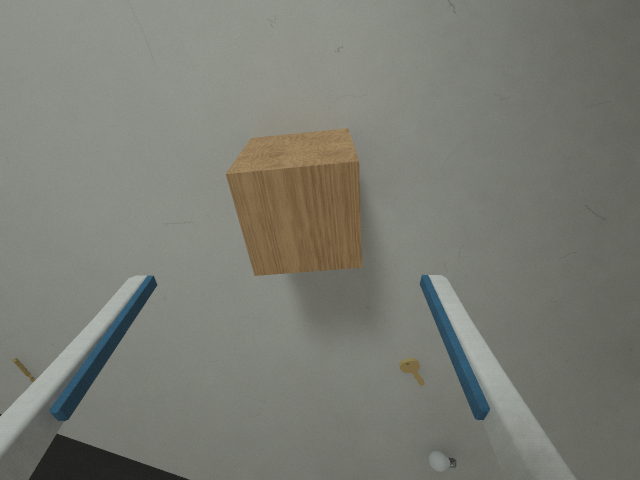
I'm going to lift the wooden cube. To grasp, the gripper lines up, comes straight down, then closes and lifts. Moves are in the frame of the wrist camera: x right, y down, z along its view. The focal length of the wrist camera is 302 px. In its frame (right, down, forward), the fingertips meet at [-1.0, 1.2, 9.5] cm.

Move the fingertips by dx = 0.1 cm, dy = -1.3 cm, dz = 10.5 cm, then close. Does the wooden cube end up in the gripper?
No.
